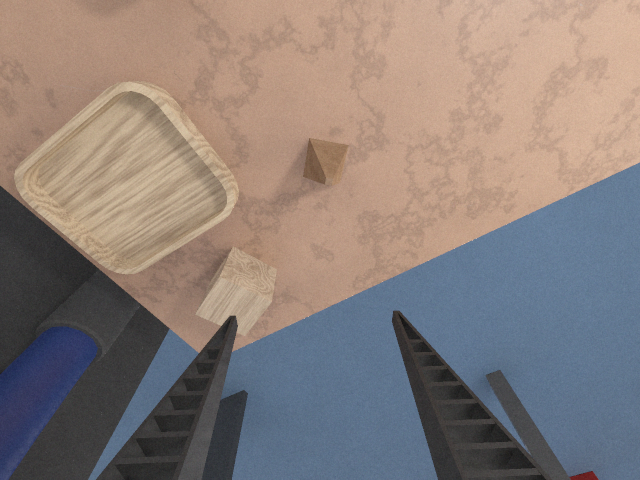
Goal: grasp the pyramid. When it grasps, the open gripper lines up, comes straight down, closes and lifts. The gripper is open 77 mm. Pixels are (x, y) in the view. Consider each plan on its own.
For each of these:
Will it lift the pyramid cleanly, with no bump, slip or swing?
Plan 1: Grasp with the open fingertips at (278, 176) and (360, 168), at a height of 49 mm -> Yes
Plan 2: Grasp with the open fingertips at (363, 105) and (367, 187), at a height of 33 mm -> No
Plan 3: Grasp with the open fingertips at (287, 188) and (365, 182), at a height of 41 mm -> No
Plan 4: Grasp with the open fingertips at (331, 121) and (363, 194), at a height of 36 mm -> No
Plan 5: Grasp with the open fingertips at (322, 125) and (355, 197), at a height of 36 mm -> No
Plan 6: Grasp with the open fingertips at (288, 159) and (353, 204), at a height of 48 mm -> No
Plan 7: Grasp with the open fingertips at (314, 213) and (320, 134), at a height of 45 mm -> Yes
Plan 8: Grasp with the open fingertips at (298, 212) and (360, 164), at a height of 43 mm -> No
